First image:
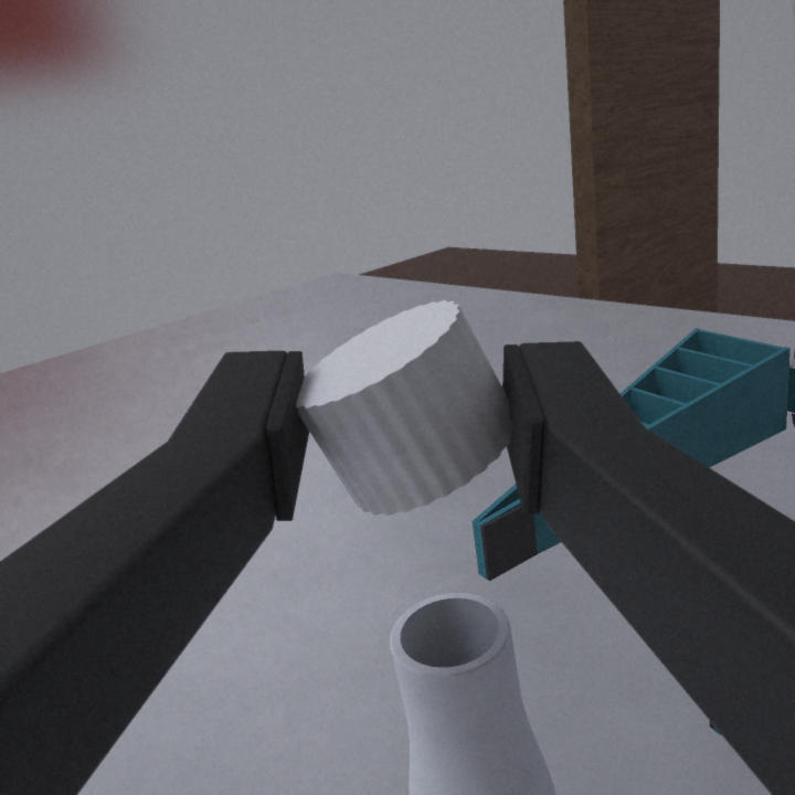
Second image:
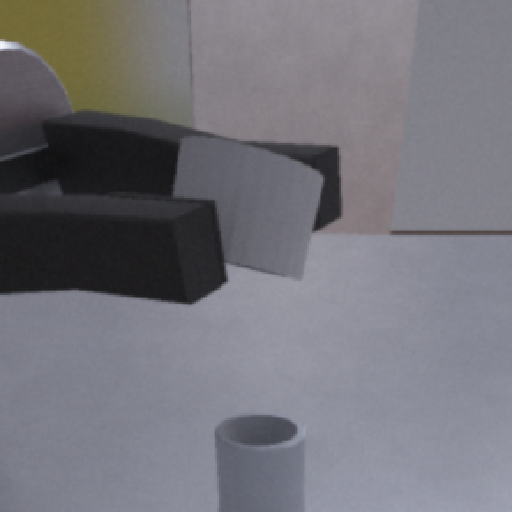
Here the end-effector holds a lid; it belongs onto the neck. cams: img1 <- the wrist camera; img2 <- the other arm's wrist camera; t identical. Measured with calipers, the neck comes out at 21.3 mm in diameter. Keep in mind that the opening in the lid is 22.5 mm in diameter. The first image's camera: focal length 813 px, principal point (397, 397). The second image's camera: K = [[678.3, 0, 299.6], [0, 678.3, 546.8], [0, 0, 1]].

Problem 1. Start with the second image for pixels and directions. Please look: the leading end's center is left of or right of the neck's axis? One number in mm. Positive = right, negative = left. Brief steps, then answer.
Leading end at (234, 263), neck at (260, 429)
Gap along the axis ≈ 36.6 mm
Pushed straight on, it lands at (241, 431)
Its miss has a component of 19.3 px left
Scale that way ≈ 4.31 px/mm
Offset = 19.3 / 4.31 = 4.5 mm
Answer: -4.5
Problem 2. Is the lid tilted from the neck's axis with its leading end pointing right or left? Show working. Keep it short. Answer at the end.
Leading end at (234, 263)
10 mm back along its center line: (244, 210)
If it were straight, that would be at (232, 209)
The difference has a component of 11.7 px right
At about 5.14 px/mm, that's 11.7 / 5.14 = 2.3 mm
Its tail end leans asin(2.3 / 10) = 13° that way, so its leading end points left
Answer: left
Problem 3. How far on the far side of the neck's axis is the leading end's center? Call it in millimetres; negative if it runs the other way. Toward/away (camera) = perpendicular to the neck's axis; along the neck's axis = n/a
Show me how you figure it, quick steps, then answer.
The second image: leading end at (234, 263), neck at (260, 429)
The first image: leading end at (434, 455), neck at (449, 630)
Let g be the gap along the axis, d the offset away from the second image's camera, and s the offset to the right in the second image
s ≈ -4.5 mm
In the second image it looks 33.0 mm out along the axis: 0.91 g + 0.41 d + 0.01 s = 33.0
In the first image it looks 2.9 mm across the axis (right is positive): -0.84 d - 0.54 s = 2.9
Solving: g = 36.6 mm, d = -0.6 mm
Answer: -0.6
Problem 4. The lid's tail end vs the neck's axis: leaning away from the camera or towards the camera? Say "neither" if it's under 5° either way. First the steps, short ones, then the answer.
If it were straight, the lid would be seen about 78° from end-on
It's seen about 91° from end-on
Its tail end leans 91 - 78 = 13° away from the camera, so its leading end points towards the camera
Answer: away
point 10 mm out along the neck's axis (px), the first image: (440, 585)
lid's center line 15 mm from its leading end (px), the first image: (386, 374)
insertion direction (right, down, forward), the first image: [0.18, 0.89, 0.41]
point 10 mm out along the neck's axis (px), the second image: (259, 388)
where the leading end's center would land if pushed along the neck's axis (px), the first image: (468, 641)
